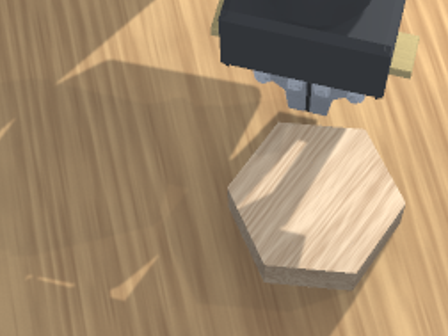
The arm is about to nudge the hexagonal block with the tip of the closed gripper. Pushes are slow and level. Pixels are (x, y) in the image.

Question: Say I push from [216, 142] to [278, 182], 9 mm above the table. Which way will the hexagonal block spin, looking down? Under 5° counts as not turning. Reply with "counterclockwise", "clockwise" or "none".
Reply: none
